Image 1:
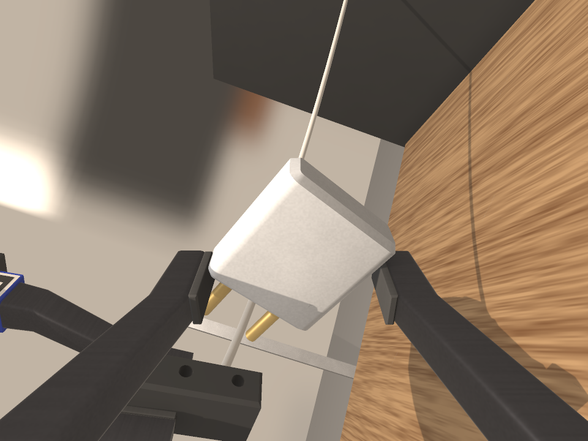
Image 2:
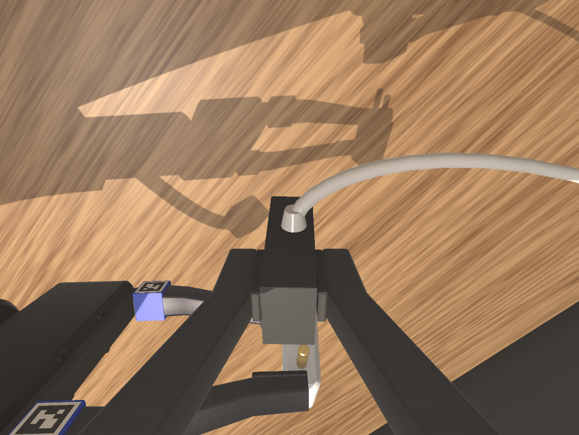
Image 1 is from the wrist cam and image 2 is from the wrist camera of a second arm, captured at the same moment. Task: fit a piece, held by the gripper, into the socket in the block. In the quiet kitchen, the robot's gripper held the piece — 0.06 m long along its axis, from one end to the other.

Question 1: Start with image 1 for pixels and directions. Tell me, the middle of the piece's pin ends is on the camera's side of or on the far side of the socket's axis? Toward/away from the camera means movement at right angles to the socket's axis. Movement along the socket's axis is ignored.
far side
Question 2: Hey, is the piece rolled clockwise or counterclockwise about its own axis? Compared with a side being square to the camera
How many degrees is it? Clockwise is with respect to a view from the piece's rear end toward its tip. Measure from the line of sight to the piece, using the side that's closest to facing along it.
counterclockwise, 23°
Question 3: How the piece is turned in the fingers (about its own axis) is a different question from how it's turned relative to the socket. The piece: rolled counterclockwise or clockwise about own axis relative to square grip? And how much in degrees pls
clockwise, 1°
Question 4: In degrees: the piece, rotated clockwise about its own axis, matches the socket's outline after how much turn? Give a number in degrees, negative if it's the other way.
-3
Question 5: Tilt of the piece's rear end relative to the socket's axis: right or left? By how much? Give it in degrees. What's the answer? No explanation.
right, 20°
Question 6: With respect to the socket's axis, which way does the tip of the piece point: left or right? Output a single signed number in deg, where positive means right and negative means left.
-20
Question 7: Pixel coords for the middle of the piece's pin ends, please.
[227, 324]
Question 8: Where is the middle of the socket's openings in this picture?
[212, 375]
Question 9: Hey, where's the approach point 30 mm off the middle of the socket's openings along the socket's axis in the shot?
[232, 316]
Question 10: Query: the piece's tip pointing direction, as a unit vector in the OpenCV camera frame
[-0.63, 0.67, 0.39]
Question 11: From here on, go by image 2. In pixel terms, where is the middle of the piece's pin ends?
[302, 324]
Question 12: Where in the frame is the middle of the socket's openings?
[293, 280]
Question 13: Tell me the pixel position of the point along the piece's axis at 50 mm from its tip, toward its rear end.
[297, 362]
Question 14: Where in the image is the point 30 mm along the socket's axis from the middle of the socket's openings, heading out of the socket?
[293, 336]
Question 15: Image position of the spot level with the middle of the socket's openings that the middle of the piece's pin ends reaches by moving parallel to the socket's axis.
[304, 281]
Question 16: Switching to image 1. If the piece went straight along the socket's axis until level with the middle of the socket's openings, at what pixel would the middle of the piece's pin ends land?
[212, 367]
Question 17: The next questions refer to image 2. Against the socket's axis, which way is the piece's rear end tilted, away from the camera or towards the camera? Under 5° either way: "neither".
away
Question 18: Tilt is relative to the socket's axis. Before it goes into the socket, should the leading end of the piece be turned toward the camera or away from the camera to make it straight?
away
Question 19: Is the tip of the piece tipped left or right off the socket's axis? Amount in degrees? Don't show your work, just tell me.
right, 2°
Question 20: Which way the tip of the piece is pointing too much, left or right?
It points too much to the right.
